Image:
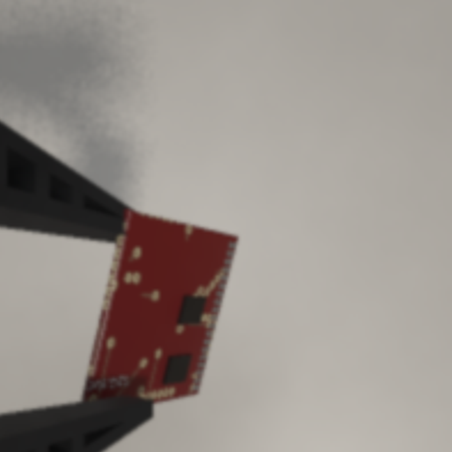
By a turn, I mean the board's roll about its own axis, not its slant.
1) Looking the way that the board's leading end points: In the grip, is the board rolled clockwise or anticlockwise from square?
clockwise

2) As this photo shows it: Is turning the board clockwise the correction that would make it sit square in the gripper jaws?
no
